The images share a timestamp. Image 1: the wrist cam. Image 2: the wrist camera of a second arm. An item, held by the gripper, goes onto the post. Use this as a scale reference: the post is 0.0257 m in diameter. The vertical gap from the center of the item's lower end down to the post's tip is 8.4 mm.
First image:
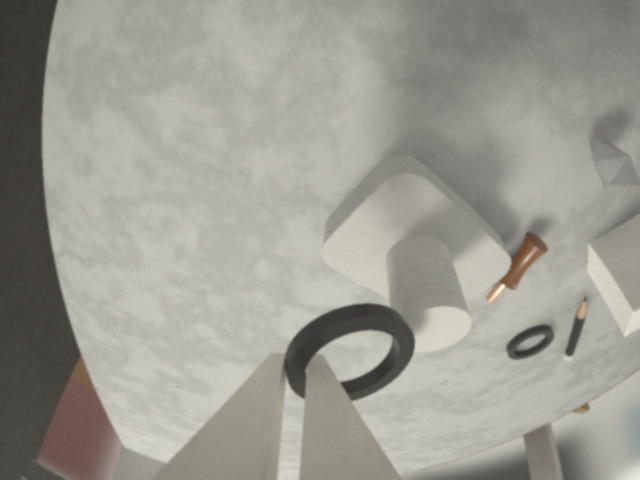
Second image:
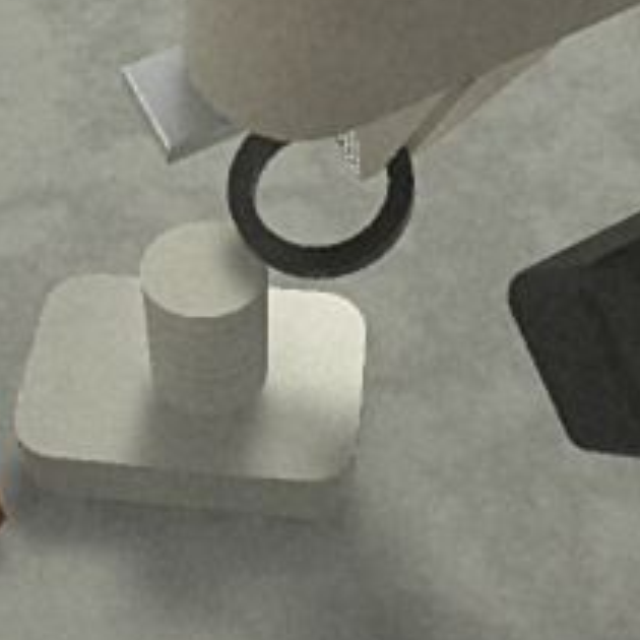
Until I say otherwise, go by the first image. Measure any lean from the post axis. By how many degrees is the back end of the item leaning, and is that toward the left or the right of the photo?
19°, toward the right.
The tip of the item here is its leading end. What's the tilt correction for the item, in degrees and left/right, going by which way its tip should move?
19° right
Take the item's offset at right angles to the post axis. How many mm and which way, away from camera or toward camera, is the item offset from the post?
7 mm toward the camera.
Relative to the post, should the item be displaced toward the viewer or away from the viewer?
Away from the viewer
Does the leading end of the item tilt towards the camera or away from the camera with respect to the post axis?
Away
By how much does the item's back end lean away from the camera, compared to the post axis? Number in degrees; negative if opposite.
-8
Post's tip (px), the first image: (432, 331)
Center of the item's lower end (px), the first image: (348, 352)
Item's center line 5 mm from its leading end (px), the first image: (353, 365)
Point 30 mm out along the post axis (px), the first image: (447, 421)
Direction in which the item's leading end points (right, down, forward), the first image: [-0.23, -0.45, 0.86]
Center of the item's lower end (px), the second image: (322, 194)
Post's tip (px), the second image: (203, 267)
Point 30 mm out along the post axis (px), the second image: (197, 161)
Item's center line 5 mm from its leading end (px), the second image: (319, 183)
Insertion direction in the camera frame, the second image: [0.03, 0.67, 0.74]
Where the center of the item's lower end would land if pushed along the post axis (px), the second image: (321, 222)
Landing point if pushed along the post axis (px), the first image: (348, 329)
